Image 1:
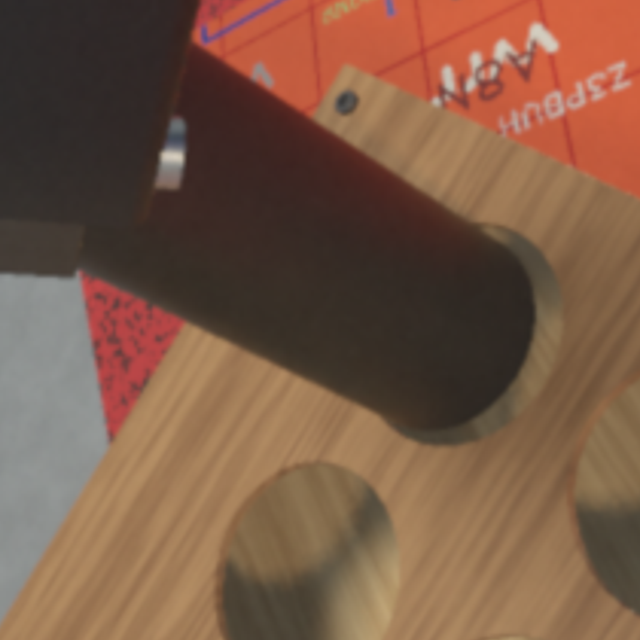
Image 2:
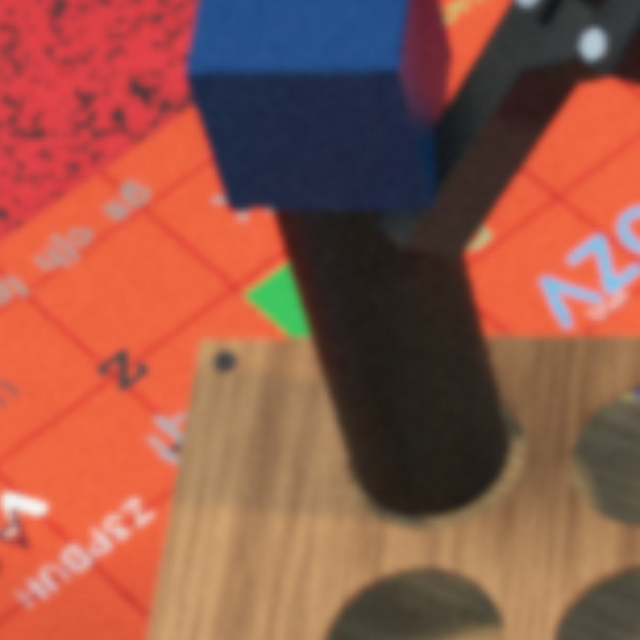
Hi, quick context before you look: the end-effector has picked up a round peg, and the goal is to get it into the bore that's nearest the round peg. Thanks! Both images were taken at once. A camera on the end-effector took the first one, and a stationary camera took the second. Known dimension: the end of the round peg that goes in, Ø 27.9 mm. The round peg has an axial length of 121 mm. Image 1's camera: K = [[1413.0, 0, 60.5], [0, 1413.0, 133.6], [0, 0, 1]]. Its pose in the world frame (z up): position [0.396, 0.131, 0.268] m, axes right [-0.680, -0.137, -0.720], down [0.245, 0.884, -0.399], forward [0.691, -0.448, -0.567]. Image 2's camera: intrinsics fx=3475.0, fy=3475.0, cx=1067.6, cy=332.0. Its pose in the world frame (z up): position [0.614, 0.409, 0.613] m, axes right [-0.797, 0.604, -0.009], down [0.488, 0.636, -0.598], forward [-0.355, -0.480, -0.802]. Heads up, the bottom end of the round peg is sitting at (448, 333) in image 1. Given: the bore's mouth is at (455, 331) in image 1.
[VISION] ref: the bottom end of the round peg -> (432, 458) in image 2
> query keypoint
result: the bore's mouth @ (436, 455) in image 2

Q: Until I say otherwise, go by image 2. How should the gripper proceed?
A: It's lined up and straight, so push it straight in.

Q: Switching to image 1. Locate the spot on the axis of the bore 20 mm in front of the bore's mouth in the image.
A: (365, 280)

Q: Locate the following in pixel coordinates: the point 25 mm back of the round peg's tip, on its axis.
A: (334, 268)

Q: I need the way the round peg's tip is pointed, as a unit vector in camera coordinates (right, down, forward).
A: [0.72, 0.40, 0.57]

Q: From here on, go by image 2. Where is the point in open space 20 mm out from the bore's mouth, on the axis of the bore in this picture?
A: (418, 389)

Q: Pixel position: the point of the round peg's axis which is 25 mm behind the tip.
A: (409, 374)

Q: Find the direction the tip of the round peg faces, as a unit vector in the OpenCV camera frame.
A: [0.01, 0.60, 0.80]

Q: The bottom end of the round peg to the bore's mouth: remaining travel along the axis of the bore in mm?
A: 0.2 mm

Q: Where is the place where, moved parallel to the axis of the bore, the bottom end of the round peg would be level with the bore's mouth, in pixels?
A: (432, 458)

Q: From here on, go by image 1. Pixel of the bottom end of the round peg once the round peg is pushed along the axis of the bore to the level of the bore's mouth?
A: (449, 333)
